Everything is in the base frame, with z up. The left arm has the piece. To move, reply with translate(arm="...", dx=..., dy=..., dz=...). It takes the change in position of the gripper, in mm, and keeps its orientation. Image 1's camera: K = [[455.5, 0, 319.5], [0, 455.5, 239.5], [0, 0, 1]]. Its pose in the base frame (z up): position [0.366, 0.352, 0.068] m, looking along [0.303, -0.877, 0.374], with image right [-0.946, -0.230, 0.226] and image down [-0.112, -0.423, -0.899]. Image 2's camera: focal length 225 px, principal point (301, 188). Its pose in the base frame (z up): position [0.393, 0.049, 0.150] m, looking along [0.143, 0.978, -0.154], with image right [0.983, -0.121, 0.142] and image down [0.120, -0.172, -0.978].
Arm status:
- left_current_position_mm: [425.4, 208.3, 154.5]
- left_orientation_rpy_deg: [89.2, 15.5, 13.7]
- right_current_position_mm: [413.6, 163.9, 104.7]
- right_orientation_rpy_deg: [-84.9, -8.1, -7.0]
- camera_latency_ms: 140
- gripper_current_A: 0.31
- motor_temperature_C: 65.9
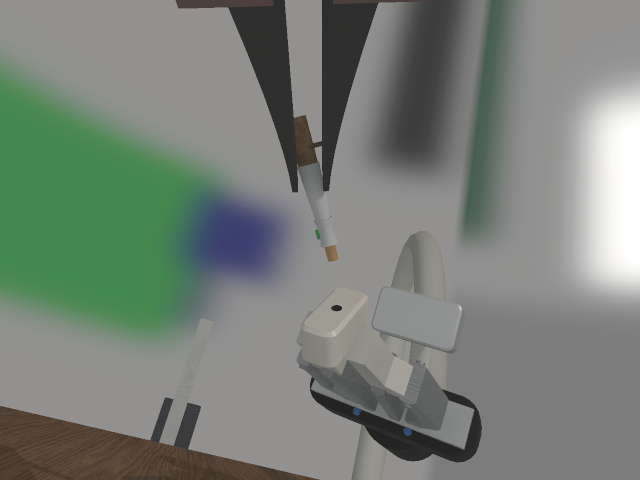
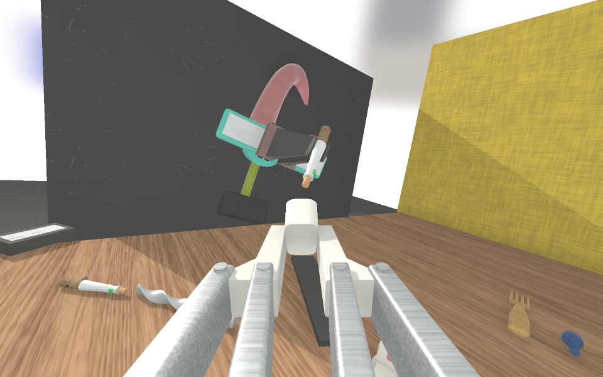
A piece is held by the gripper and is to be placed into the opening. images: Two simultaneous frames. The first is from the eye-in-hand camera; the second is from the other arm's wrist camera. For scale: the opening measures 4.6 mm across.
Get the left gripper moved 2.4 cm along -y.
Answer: translate(arm="left", dx=0.0, dy=-24.0, dz=0.0)

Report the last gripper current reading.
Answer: 0.31 A

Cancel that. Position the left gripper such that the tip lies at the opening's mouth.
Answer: translate(arm="left", dx=-2.1, dy=-13.4, dz=-15.9)
